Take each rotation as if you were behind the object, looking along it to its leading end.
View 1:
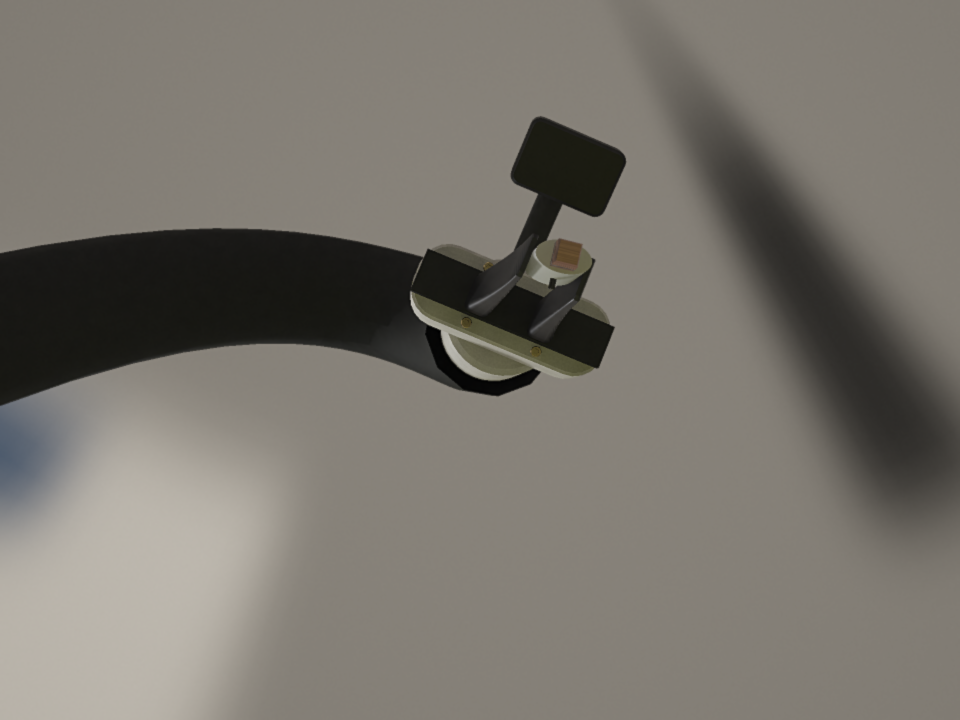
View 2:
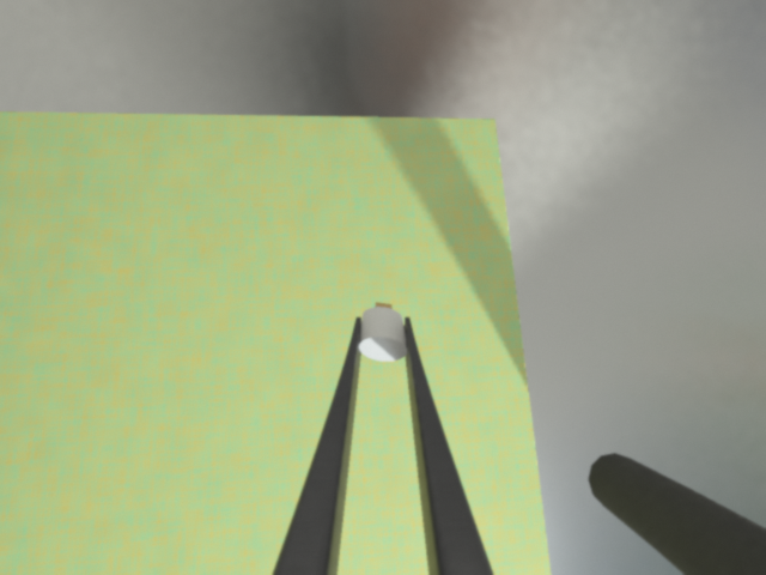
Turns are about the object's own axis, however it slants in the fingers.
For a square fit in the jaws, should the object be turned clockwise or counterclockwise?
Counterclockwise
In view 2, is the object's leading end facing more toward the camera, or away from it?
Away
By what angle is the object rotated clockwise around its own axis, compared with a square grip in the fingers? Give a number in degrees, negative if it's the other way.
9.3
